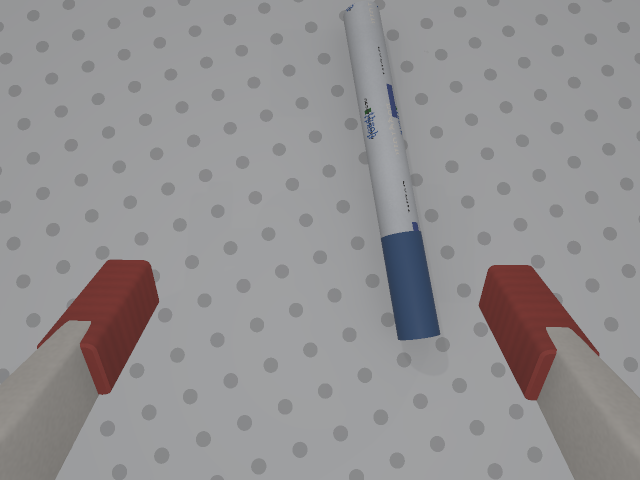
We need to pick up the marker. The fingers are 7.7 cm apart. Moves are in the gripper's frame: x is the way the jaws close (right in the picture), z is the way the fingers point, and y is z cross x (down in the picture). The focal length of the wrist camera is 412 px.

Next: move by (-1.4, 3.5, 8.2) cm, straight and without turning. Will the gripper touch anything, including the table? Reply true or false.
true

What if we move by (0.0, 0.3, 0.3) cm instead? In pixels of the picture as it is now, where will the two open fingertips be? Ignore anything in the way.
(163, 284) and (475, 288)

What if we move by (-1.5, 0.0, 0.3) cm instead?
(96, 274) and (414, 278)
